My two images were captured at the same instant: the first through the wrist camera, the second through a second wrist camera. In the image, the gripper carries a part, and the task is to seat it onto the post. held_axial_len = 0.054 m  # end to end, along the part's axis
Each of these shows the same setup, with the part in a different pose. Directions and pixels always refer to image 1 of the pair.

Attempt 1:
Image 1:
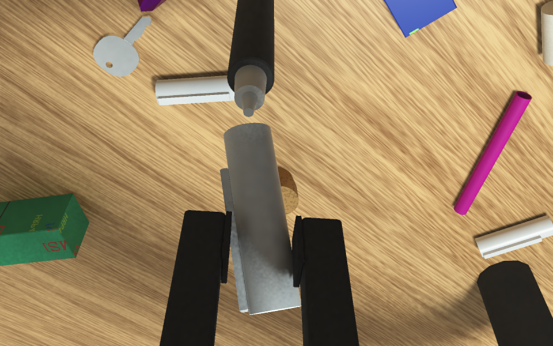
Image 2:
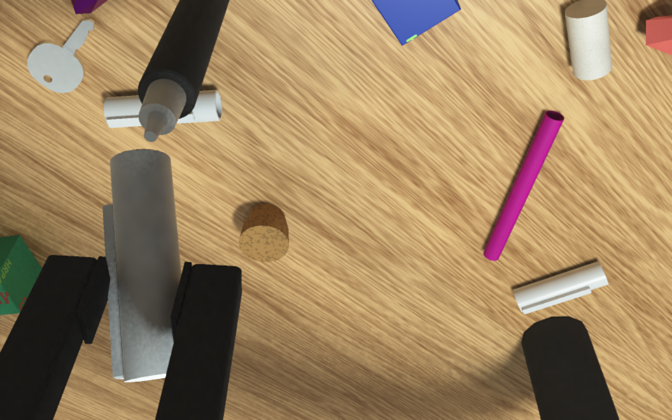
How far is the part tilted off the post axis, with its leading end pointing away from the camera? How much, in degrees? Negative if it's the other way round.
-33
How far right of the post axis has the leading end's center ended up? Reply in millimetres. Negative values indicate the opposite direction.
0.0
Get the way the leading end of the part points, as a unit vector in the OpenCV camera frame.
[-0.16, -0.95, 0.28]
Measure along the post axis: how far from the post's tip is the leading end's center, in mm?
10.6 mm

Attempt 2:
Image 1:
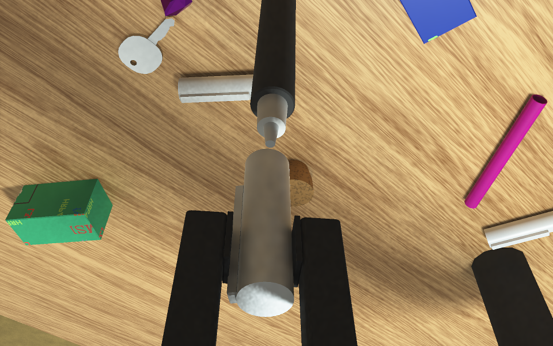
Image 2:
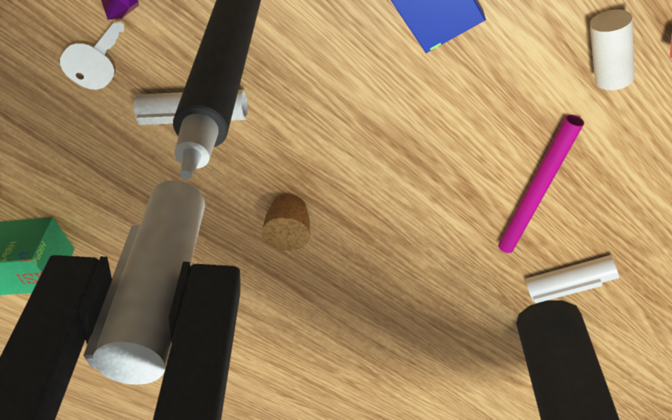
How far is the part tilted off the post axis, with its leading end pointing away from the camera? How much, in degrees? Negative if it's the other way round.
5
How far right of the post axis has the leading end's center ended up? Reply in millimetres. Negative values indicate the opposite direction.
-0.6
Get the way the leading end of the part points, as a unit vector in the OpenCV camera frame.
[0.00, -0.64, 0.77]
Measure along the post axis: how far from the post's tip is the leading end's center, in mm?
8.7 mm

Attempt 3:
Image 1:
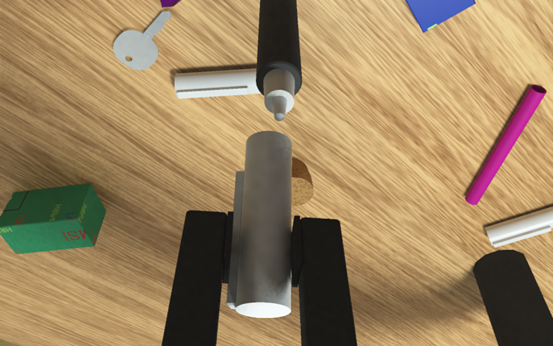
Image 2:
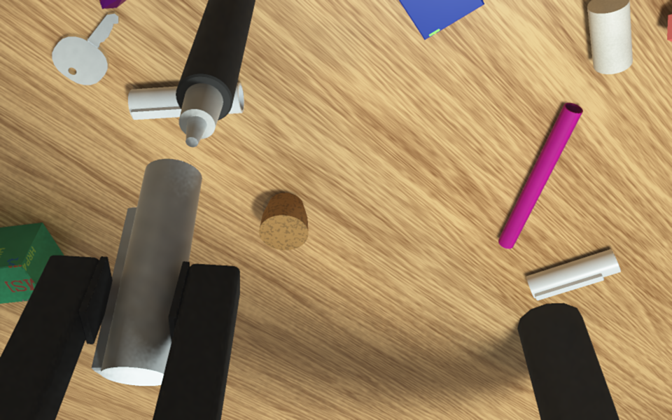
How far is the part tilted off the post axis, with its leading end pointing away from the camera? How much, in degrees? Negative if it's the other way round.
-17
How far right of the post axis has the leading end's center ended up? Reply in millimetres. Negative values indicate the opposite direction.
-3.4
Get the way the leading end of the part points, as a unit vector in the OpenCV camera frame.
[0.03, -0.86, 0.51]
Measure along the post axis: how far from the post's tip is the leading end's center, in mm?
10.3 mm

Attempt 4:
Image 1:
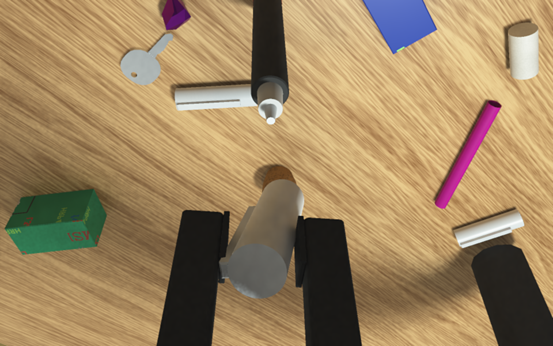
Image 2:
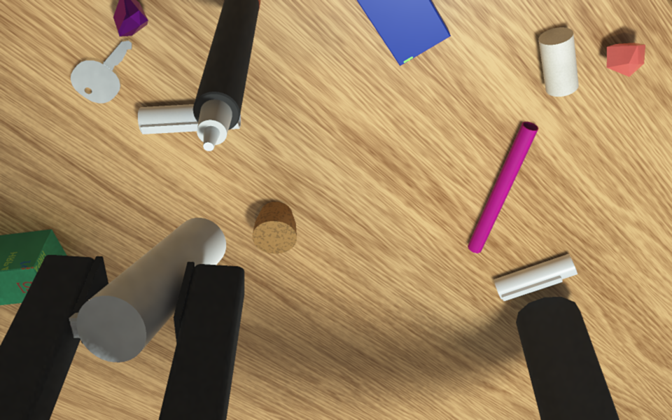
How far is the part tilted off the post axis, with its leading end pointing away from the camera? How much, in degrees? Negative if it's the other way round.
25
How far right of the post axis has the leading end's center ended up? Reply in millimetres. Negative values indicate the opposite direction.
3.3
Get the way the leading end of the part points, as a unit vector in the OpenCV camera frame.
[0.14, -0.27, 0.95]
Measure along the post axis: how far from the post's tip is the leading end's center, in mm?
43.6 mm
